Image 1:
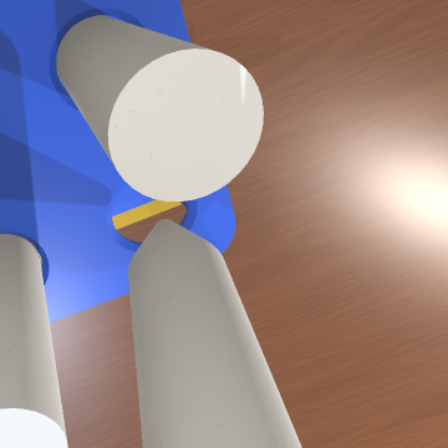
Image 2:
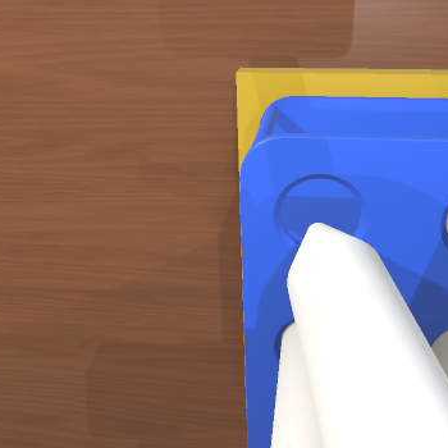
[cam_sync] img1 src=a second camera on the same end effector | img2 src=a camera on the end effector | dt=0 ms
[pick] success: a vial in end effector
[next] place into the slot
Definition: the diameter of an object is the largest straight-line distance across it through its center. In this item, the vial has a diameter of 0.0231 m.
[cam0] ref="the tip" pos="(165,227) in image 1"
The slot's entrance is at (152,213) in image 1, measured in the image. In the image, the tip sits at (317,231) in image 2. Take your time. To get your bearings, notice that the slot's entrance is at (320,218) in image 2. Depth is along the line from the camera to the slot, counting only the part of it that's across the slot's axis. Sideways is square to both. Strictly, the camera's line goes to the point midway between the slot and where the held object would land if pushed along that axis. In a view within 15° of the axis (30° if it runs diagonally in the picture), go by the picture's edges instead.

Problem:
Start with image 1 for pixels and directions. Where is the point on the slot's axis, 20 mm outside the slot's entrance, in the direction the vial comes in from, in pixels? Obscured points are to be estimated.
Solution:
(176,250)
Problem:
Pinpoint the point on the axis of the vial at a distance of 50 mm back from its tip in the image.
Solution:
(201,376)
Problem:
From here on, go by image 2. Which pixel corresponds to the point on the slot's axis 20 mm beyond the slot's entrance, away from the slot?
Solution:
(320,255)
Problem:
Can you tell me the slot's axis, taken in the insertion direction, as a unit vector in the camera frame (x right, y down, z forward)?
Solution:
[0.10, -0.32, 0.94]
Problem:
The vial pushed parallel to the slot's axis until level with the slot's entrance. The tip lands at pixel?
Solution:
(317,216)
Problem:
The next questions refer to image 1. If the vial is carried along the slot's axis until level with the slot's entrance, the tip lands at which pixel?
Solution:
(155,213)
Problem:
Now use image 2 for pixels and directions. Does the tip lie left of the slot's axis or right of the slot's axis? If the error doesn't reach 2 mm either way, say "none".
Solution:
none
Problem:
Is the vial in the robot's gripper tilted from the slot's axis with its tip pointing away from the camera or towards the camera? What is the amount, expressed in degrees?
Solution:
towards, 2.7°
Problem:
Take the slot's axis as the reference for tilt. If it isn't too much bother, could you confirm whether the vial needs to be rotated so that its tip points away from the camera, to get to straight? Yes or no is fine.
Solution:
Yes
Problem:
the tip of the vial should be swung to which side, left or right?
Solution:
right
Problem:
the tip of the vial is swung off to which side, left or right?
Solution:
left
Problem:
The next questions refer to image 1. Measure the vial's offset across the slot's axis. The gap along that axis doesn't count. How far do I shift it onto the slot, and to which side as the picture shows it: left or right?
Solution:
1 mm to the left
